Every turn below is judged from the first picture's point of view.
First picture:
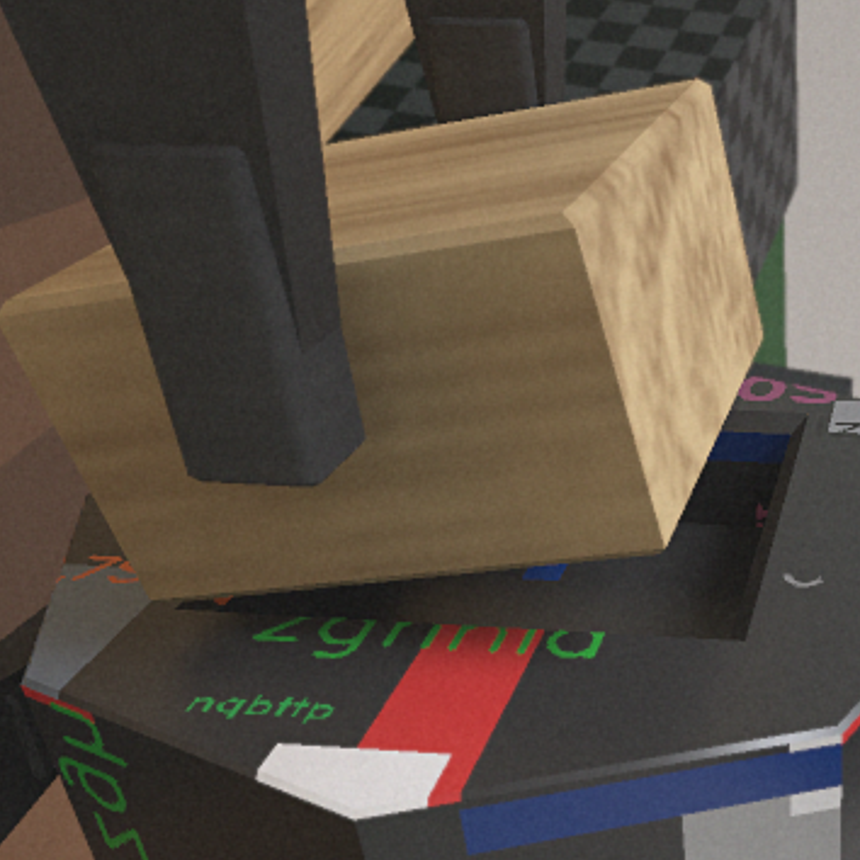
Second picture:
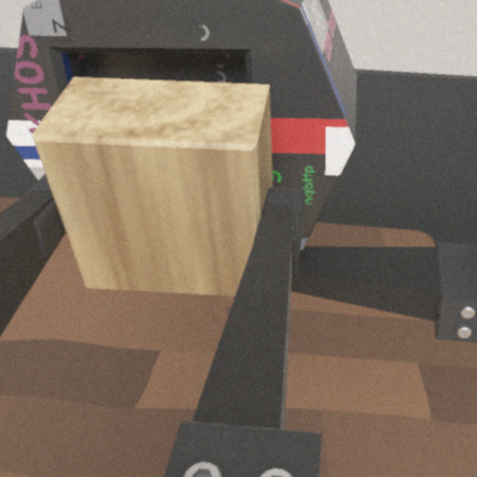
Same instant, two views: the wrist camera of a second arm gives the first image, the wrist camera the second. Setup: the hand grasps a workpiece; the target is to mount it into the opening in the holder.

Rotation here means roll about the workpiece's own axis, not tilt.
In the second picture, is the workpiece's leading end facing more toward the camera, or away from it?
away
